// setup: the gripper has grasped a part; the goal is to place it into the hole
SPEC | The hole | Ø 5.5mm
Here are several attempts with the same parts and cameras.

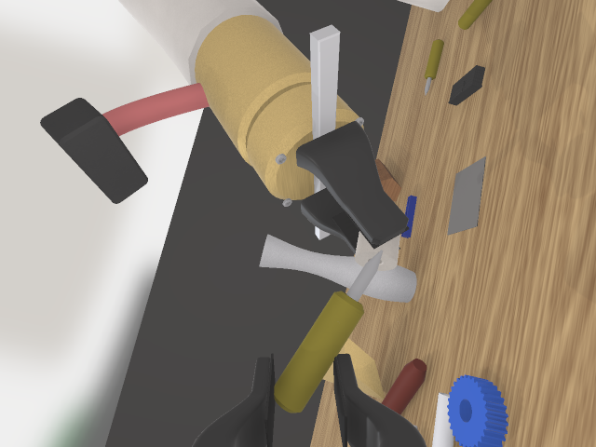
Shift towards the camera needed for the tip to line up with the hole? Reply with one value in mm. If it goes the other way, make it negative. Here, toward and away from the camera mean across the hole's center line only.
-12
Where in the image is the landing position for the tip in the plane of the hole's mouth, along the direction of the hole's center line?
(382,249)
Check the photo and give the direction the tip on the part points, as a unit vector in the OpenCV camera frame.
[0.55, -0.83, 0.05]
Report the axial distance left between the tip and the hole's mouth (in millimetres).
0 mm

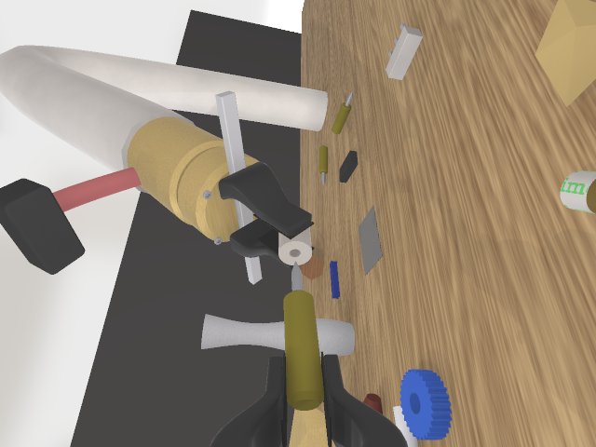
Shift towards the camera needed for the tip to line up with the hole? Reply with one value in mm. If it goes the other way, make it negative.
0
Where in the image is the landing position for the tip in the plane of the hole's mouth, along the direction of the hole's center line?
(295,253)
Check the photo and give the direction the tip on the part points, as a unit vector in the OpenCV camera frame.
[-0.06, -0.65, 0.76]
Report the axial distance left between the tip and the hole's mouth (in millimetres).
6 mm

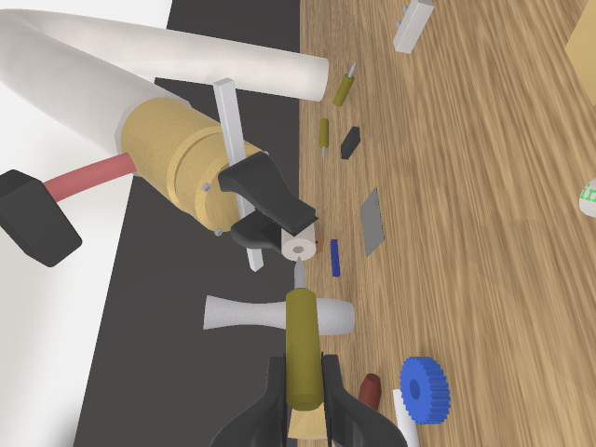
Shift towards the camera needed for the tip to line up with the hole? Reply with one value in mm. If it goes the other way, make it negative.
0
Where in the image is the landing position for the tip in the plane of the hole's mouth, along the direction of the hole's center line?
(298,250)
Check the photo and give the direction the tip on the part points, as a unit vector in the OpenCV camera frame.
[-0.03, -0.70, 0.71]
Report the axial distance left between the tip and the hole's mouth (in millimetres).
4 mm

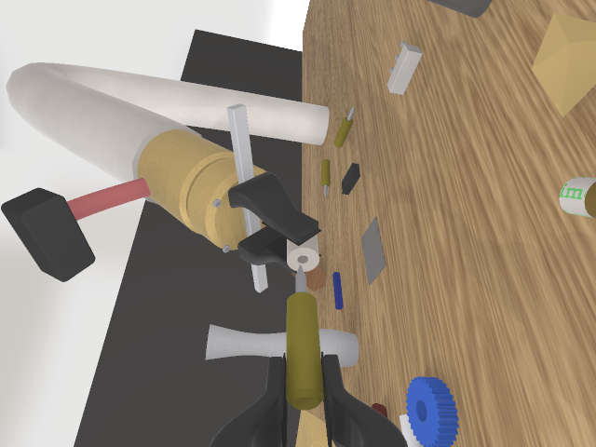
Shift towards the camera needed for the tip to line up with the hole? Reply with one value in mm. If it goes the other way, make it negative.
-2
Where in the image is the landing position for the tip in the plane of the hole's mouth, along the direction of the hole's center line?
(299,256)
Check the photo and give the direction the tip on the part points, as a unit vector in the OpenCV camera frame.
[-0.02, -0.60, 0.80]
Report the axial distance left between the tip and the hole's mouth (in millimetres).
7 mm

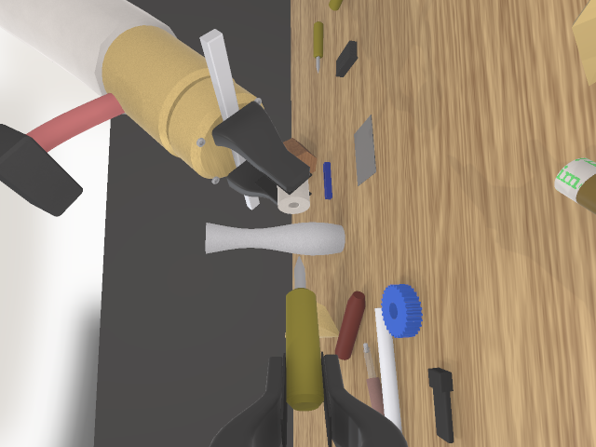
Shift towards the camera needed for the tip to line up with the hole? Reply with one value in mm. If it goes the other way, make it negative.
0
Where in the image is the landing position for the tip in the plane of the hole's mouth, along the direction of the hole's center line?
(296,205)
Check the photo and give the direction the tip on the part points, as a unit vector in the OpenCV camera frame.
[-0.03, -0.70, 0.71]
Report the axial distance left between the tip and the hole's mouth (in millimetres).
29 mm

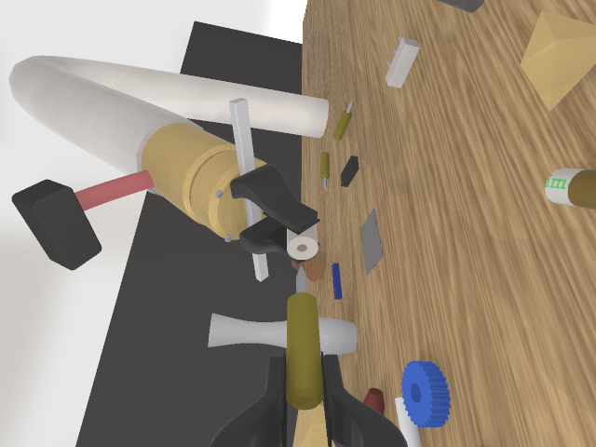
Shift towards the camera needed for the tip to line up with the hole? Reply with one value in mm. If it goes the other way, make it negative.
-2
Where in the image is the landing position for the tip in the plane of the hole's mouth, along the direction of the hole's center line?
(300,245)
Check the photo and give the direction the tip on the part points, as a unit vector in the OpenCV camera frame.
[-0.01, -0.60, 0.80]
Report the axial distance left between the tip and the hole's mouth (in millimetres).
16 mm

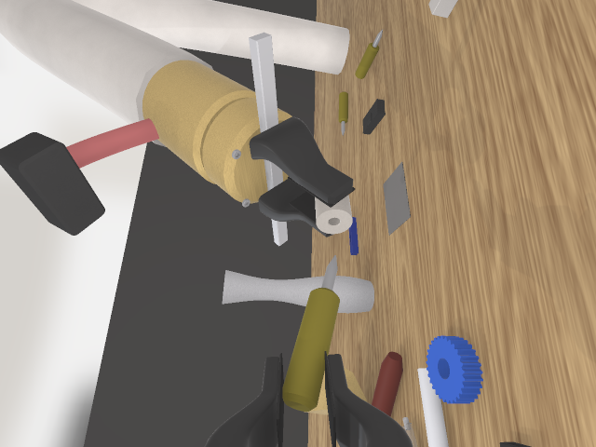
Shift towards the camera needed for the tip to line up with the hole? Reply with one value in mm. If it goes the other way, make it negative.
12
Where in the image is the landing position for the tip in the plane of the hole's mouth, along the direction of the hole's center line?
(333,238)
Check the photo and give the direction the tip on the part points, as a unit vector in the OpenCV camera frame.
[0.27, -0.72, 0.64]
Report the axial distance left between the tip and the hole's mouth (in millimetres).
11 mm

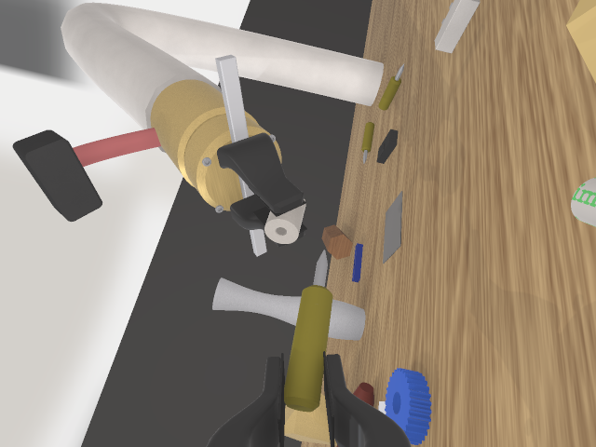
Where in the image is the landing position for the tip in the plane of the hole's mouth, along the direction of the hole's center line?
(326,239)
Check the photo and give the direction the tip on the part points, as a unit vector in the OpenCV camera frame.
[0.18, -0.77, 0.61]
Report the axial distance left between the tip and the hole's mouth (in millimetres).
7 mm
